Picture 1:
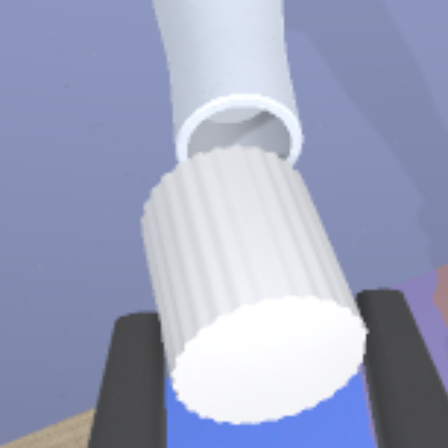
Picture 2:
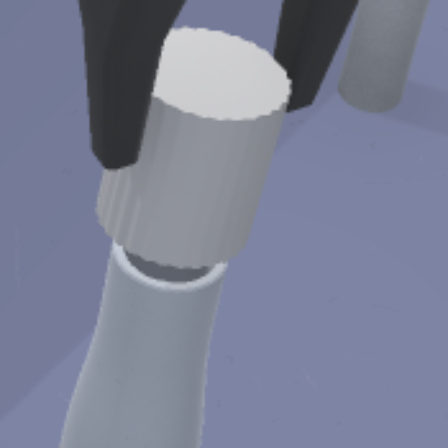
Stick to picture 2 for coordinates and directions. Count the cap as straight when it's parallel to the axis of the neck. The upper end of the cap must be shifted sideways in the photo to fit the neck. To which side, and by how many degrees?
Left, 3°
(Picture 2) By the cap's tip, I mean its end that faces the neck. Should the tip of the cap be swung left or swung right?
It should be swung right.
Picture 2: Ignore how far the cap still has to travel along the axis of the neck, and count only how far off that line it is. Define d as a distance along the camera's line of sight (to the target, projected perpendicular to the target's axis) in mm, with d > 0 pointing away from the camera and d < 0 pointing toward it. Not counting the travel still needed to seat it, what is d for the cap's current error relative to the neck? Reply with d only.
-4.8
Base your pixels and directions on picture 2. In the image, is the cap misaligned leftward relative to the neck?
Yes
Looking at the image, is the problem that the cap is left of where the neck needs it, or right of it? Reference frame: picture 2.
It's left of it.
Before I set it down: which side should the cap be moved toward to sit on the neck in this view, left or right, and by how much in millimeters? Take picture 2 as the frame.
Right, 0.7 millimeters
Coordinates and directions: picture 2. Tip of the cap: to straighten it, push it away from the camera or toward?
Away
